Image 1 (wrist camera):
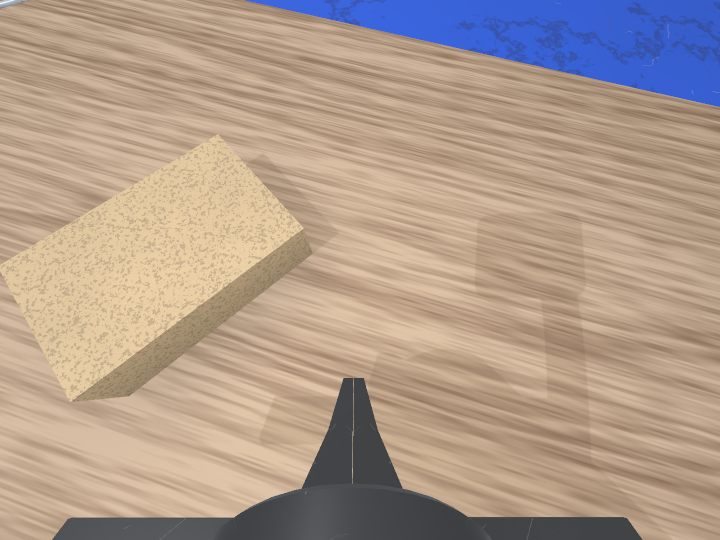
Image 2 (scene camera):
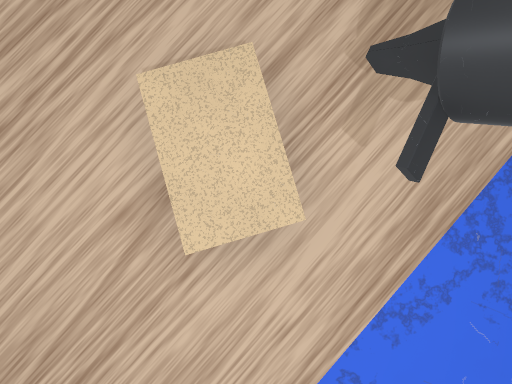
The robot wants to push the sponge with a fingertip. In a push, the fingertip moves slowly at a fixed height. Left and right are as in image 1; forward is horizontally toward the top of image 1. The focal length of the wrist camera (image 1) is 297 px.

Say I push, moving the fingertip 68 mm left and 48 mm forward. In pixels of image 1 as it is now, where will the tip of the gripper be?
(197, 272)

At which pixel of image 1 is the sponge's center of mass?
(175, 259)

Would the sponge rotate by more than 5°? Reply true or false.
false

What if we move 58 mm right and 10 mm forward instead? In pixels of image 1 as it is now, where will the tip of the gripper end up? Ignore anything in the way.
(499, 365)

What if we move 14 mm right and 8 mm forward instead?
(389, 368)

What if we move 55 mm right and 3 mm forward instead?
(495, 384)

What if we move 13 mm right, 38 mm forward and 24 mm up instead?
(392, 278)
